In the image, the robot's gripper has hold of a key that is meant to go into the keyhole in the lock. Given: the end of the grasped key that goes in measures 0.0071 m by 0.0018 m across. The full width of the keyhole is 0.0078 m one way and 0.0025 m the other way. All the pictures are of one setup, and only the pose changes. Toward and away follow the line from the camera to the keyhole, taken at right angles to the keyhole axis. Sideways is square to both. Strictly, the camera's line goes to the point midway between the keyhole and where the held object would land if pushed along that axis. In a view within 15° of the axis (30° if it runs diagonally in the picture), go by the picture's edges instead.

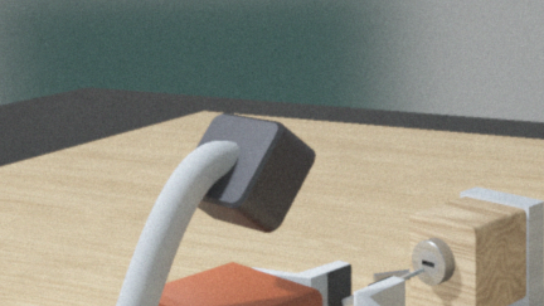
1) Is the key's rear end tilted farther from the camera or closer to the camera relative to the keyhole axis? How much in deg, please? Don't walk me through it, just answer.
4 degrees closer
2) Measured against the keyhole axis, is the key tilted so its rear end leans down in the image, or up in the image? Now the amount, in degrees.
2 degrees down
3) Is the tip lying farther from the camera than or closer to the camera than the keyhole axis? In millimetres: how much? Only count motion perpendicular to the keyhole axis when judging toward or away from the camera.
4 mm farther
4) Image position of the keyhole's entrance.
(428, 263)
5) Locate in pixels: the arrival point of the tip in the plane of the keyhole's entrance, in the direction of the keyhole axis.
(424, 269)
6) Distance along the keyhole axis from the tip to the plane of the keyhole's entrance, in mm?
1 mm

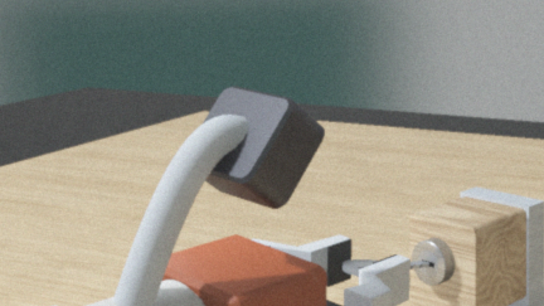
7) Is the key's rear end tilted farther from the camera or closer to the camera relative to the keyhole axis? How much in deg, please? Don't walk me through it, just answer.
6 degrees closer
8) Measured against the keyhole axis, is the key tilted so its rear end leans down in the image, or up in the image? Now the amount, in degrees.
10 degrees up
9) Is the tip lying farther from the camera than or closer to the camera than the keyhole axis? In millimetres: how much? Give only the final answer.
0 mm
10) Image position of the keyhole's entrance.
(428, 263)
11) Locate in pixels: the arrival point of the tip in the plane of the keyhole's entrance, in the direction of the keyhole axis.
(428, 263)
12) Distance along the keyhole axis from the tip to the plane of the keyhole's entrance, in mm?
0 mm

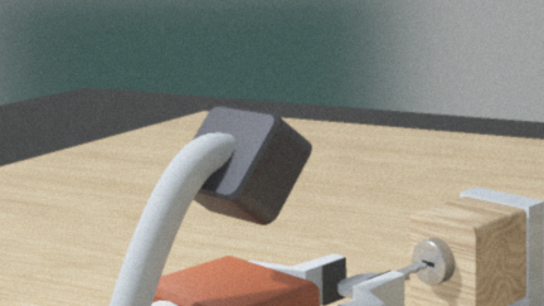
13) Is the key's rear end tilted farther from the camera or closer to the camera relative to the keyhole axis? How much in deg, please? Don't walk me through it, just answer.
0 degrees
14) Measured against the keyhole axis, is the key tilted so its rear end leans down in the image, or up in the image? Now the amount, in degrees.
0 degrees
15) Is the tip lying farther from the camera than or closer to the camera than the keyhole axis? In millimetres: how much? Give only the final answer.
0 mm
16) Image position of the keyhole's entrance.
(428, 263)
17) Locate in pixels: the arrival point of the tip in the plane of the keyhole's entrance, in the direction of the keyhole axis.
(428, 263)
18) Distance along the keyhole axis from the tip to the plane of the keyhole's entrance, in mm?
2 mm

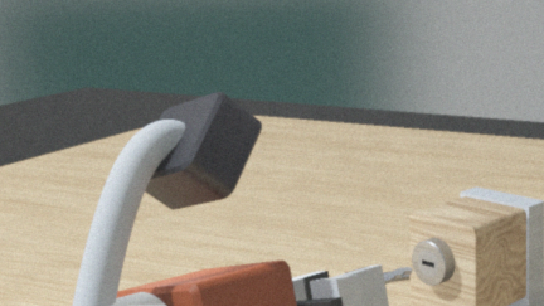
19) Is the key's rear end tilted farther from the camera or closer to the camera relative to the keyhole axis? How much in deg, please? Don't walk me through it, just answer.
0 degrees
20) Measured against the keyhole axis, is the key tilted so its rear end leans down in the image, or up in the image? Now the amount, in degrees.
1 degree down
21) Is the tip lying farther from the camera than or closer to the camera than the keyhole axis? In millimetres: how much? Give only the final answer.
2 mm farther
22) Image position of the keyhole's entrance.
(428, 263)
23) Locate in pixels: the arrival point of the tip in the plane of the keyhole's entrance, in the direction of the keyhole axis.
(425, 263)
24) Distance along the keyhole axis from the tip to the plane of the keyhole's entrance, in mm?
11 mm

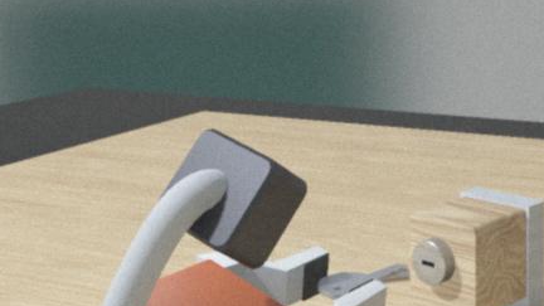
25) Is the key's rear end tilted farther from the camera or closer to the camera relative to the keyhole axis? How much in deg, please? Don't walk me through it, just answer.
2 degrees closer
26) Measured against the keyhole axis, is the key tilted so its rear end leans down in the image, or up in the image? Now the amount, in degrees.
0 degrees
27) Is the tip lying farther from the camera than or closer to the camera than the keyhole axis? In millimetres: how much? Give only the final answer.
2 mm farther
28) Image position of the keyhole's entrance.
(428, 263)
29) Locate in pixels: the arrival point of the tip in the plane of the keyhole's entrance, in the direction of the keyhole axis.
(423, 259)
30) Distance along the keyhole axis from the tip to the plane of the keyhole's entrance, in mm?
12 mm

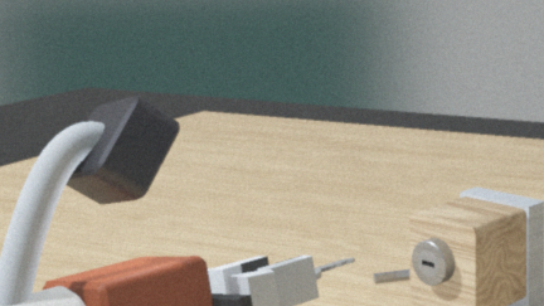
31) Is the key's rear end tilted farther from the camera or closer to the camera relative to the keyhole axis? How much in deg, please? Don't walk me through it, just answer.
5 degrees farther
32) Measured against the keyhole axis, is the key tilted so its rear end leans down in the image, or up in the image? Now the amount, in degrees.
2 degrees up
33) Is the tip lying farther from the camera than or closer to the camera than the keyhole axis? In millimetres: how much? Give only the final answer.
29 mm farther
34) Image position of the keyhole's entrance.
(428, 263)
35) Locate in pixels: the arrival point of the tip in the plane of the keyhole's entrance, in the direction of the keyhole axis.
(378, 250)
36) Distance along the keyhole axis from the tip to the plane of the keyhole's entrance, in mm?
18 mm
